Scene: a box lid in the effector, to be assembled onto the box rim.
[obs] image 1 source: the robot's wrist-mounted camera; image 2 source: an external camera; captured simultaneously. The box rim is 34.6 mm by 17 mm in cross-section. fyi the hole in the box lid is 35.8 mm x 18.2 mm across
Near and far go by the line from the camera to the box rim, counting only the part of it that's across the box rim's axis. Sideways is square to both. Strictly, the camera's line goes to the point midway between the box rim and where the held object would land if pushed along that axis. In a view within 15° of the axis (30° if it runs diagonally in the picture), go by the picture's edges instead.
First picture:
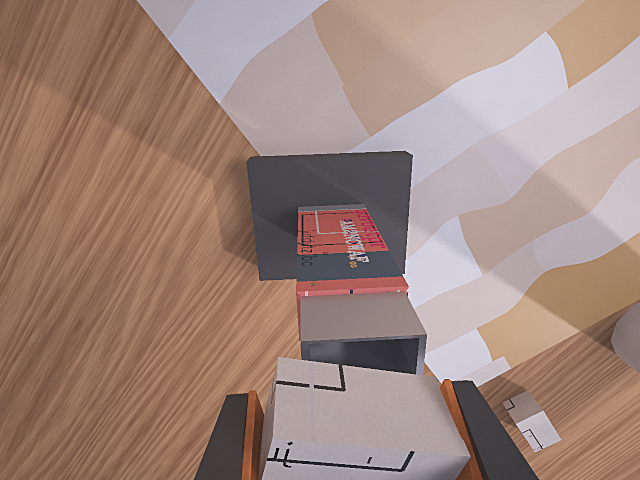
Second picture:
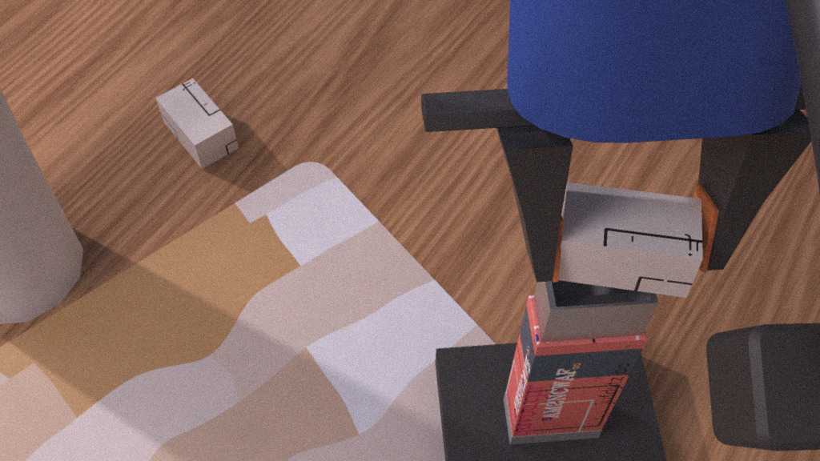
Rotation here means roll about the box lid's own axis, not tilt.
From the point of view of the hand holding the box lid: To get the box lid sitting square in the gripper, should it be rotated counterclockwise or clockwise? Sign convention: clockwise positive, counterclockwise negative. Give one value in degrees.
-15
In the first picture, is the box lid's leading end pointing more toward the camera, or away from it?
away
